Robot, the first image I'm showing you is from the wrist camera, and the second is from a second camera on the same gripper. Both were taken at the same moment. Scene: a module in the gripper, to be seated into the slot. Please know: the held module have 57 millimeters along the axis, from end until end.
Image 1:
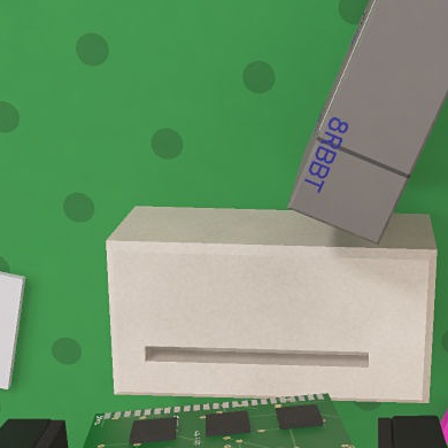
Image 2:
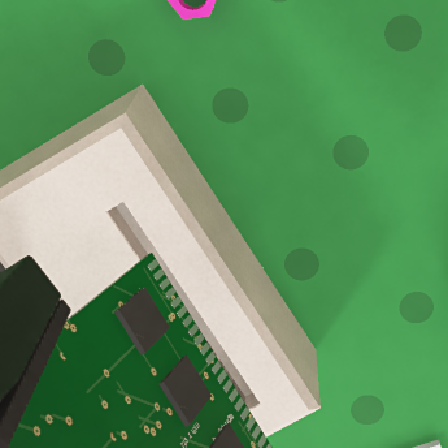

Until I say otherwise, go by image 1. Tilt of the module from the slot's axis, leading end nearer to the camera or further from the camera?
further
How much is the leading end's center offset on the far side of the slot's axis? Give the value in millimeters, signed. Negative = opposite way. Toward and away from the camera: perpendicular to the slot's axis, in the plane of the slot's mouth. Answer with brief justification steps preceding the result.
Image 1: leading end at [214, 406], slot at [257, 357]
Image 2: leading end at [217, 365], slot at [185, 310]
Let g be the gap along the axis, d the offset away from image 1's camera, and s the offset to the right in image 1
s ≈ -5.9 mm
In image 1 it looks 11.9 mm out along the axis: 0.48 g + 0.88 d + 0.03 s = 11.9
In image 2 it looks 8.6 mm out along the axis: 0.44 g - 0.42 d - 0.79 s = 8.6
Solving: g = 14.5 mm, d = 5.8 mm
So: 5.8
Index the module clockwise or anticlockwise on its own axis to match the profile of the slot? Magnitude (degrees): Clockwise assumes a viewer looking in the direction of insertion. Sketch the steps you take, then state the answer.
Across its leading end, its midline runs from [98, 417] to [325, 396]
Matched to the slot, that would run from [98, 412] to [325, 401]
So it's rolled about 2° anticlockwise
So: 2° clockwise
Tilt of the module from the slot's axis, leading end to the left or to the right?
left
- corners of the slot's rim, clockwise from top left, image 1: [145, 346], [368, 352], [368, 368], [145, 361]
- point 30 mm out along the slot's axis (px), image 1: [237, 431]
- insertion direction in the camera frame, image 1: [0.01, -0.26, 0.97]
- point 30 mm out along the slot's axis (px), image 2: [169, 388]
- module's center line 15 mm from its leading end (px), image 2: [187, 403]
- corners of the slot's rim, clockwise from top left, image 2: [106, 211], [123, 202], [260, 403], [244, 412]
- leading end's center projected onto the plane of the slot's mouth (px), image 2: [222, 328]
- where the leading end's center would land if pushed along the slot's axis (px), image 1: [225, 372]
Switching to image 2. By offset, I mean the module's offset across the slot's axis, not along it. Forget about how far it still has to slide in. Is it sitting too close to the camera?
No
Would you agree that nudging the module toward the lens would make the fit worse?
No
